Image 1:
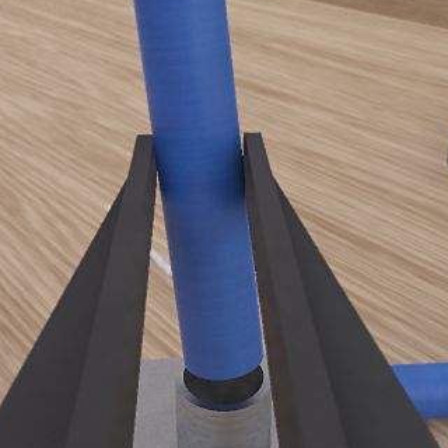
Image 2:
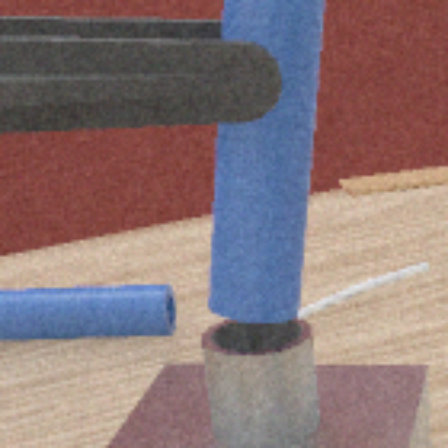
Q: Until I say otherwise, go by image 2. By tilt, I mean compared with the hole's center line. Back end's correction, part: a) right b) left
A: b
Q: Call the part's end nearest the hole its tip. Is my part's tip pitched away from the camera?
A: No.
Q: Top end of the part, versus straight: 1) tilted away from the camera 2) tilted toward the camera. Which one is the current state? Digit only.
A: 1
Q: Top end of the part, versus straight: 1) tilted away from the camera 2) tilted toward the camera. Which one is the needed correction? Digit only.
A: 2
